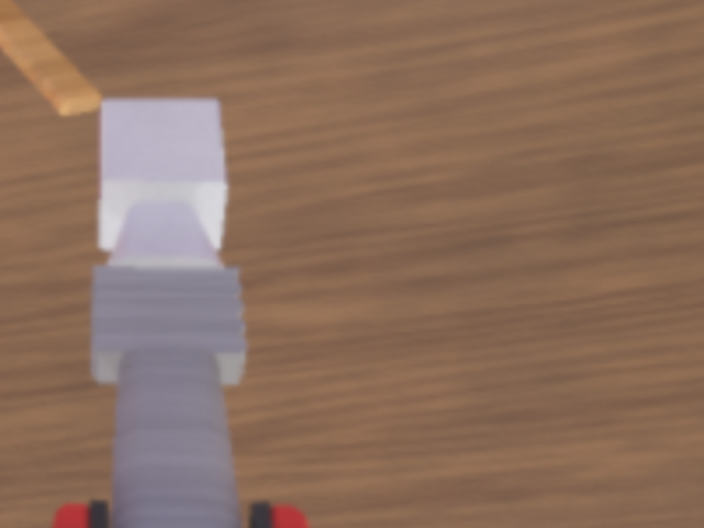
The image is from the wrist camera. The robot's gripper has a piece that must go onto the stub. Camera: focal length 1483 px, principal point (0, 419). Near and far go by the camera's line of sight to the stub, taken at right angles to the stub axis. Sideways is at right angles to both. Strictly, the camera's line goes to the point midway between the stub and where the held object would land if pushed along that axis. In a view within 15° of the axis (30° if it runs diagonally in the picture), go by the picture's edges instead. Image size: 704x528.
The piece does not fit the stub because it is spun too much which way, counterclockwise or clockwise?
counterclockwise
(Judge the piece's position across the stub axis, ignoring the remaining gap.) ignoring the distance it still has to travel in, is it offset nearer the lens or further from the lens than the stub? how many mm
further from the lens, 4.0 mm
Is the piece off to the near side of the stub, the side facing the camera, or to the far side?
far
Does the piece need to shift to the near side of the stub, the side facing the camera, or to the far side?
near
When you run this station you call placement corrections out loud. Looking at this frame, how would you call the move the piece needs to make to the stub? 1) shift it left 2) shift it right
1
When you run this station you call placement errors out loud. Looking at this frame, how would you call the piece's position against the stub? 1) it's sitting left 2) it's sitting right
2
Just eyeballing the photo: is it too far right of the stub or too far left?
It's too far right.
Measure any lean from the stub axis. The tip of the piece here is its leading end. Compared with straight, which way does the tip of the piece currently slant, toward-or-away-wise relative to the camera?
Away from the camera
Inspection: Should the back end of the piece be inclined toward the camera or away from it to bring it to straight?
The back end should be inclined 24.9° away from the camera.
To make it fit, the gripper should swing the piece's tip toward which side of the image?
Left
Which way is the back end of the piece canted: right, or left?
It's canted left.
